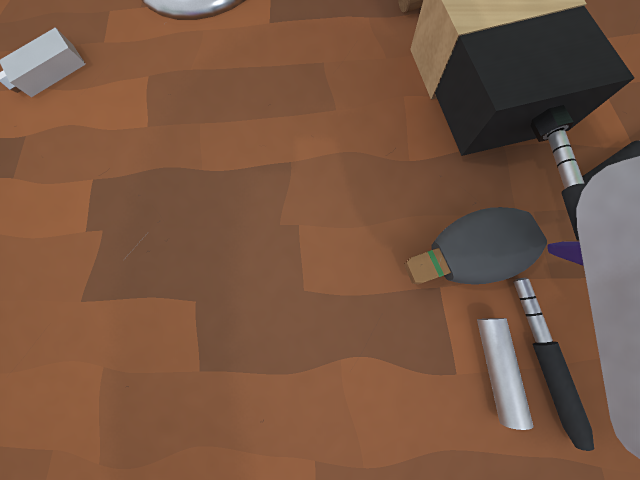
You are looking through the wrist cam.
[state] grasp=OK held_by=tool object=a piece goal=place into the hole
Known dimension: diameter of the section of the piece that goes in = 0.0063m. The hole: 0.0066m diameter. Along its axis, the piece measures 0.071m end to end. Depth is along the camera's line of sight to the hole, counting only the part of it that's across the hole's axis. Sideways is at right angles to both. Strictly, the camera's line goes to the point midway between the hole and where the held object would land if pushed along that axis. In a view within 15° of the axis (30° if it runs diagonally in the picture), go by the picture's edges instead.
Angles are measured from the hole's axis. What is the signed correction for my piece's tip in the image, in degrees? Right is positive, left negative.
-6°
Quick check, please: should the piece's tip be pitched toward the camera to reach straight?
Yes
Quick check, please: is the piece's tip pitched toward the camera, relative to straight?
No
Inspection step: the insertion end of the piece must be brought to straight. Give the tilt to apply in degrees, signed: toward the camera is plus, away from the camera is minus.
13°
